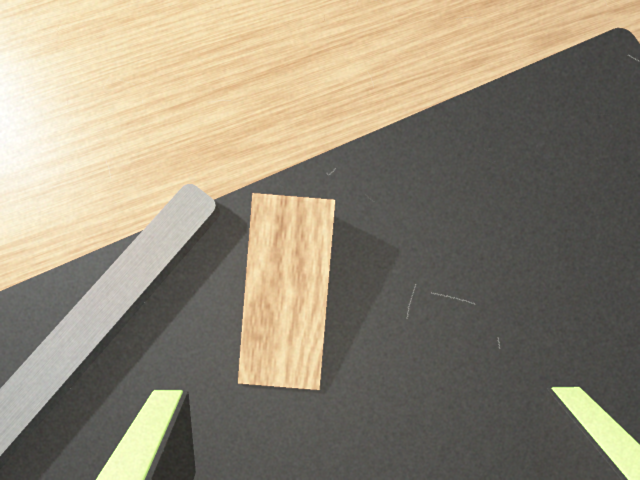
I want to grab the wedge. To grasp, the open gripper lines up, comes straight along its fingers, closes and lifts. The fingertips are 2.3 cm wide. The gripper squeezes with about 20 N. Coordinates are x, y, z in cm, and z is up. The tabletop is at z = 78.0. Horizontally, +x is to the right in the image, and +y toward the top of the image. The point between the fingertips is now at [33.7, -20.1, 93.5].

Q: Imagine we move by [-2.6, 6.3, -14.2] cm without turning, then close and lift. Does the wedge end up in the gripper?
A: Yes.

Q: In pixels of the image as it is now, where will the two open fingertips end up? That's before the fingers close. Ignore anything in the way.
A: [216, 269] and [361, 268]

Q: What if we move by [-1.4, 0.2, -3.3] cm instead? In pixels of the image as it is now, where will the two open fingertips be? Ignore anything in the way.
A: [175, 406] and [443, 404]

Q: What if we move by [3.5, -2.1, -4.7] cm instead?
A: [332, 475] and [581, 472]

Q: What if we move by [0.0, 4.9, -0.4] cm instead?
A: [207, 234] and [512, 234]

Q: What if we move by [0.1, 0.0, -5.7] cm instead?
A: [235, 403] and [463, 401]

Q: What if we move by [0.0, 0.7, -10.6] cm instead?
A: [250, 373] and [426, 372]

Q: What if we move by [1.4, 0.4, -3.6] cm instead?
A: [266, 396] and [524, 394]
